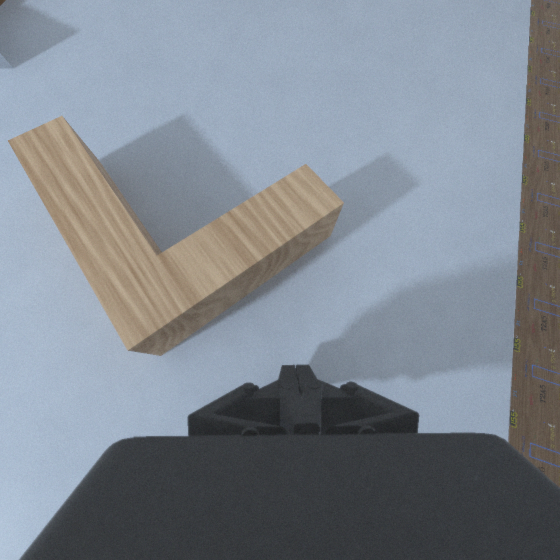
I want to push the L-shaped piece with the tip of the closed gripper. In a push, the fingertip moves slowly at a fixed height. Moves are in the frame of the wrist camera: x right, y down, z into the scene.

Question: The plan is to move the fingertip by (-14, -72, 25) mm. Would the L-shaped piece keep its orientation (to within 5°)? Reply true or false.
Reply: false
